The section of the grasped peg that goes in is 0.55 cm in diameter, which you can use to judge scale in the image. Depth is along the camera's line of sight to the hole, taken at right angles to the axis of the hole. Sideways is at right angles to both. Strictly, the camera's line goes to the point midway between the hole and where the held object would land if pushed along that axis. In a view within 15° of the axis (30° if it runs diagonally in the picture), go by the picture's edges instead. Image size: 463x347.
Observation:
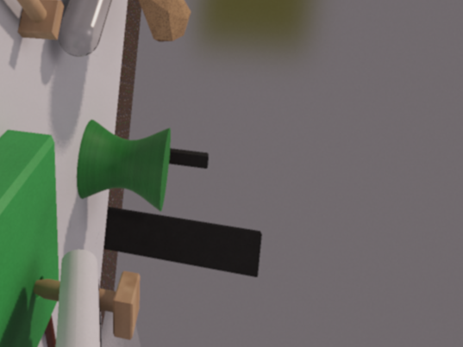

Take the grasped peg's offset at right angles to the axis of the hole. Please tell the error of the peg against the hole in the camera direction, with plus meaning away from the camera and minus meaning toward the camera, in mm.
-4.9 mm
